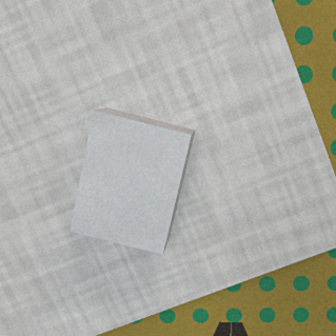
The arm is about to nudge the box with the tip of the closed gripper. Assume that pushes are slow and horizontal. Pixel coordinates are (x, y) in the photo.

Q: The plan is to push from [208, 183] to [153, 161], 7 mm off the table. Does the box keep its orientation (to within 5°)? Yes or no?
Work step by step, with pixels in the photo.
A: In the photo, it goes mostly left.
The center of mass is at [134, 179].
The push's line passes above the center of mass.
Pushing left, above the center of mass, turns it counterclockwise.
Answer: No
